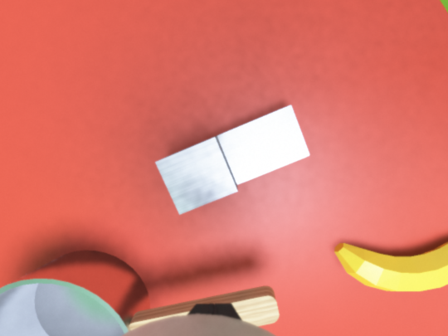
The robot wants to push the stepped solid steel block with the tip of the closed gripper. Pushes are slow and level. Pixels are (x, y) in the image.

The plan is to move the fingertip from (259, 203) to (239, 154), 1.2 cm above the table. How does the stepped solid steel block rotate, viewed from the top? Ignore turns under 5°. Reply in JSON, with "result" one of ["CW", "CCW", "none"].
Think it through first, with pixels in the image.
In the image, it goes mostly up.
The center of mass is at (222, 162).
The push's line passes right of the center of mass.
Pushing up, right of the center of mass, turns it counterclockwise.
Answer: {"result": "CCW"}
